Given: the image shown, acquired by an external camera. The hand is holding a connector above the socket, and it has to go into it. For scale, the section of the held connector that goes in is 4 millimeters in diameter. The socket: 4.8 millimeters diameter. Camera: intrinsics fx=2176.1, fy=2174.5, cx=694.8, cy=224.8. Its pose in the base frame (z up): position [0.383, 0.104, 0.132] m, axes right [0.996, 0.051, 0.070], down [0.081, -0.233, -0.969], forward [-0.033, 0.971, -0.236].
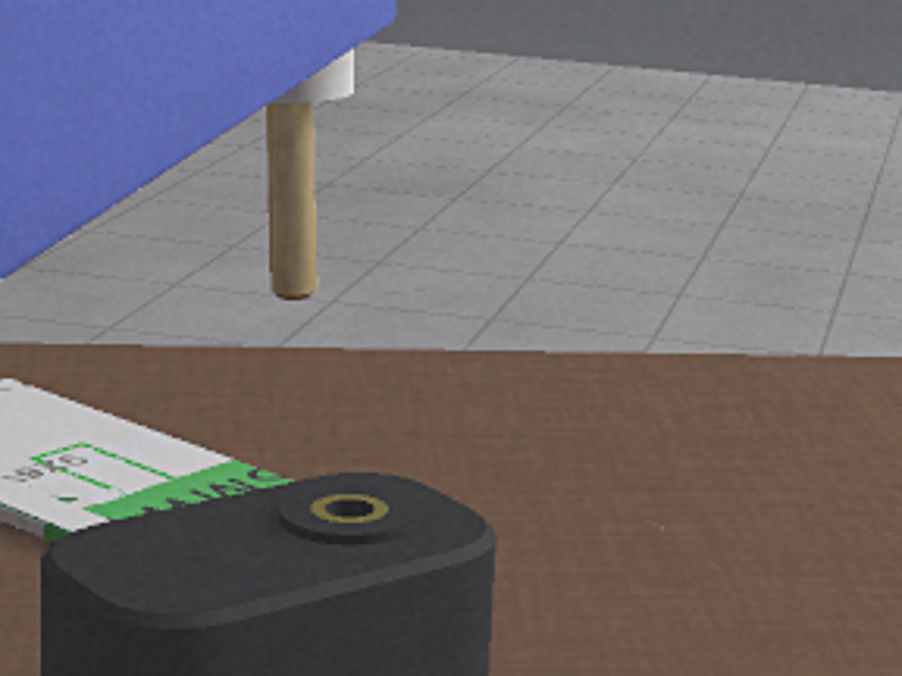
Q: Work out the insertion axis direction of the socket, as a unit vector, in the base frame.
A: [0.00, 0.00, -1.00]
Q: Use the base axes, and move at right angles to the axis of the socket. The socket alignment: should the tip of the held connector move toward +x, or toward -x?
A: +x
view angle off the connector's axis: 75°
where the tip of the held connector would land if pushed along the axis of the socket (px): (287, 548)
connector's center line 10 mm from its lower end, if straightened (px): (297, 184)
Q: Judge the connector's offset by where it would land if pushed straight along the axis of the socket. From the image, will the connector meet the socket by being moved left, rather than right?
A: No
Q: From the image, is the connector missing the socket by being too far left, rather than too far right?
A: Yes
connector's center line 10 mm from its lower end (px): (291, 183)
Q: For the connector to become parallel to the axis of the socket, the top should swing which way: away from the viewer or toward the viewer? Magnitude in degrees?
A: 1° toward
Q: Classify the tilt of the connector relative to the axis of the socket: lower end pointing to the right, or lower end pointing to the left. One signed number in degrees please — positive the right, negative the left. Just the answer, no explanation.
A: 3
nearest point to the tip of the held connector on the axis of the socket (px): (358, 268)
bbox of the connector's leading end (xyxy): [277, 292, 310, 300]
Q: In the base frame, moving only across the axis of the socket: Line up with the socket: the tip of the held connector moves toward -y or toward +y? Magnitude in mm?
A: 11 mm +y
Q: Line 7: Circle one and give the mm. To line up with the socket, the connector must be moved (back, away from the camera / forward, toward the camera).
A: Back, away from the camera, 10 mm
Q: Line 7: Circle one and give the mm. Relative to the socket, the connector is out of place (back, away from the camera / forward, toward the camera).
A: Forward, toward the camera, 10 mm
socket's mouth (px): (349, 508)
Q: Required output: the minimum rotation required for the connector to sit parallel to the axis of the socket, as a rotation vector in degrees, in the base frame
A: [0, 3, 0]
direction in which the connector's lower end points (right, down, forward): [-0.02, 0.97, 0.23]
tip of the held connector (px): (294, 296)
